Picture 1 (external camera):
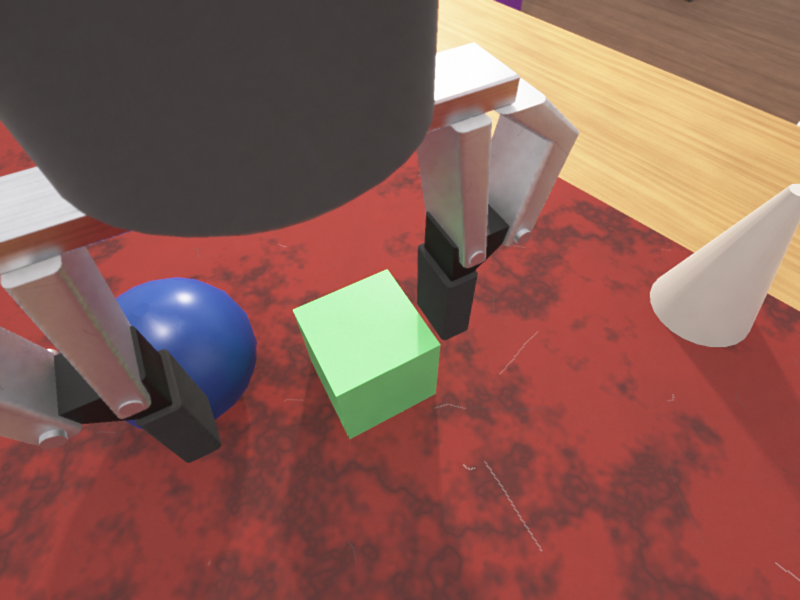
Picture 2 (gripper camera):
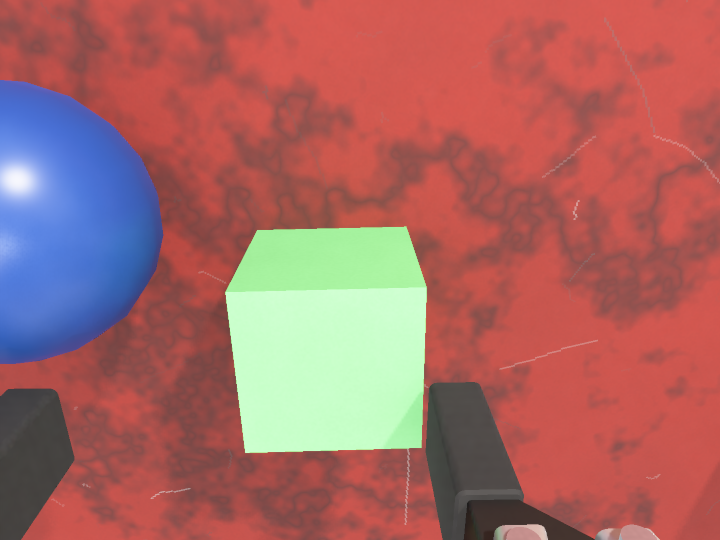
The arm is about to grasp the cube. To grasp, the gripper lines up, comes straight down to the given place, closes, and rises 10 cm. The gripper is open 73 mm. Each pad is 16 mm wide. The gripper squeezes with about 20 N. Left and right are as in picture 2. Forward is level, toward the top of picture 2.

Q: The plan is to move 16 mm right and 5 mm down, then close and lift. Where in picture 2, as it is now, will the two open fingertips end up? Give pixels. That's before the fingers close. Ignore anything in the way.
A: (155, 407) and (497, 402)

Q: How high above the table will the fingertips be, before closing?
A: 34 mm

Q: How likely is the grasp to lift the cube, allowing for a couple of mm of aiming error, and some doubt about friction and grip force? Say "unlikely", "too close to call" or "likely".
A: likely

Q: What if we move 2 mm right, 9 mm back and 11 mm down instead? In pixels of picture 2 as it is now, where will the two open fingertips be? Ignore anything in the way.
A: (108, 428) and (427, 423)
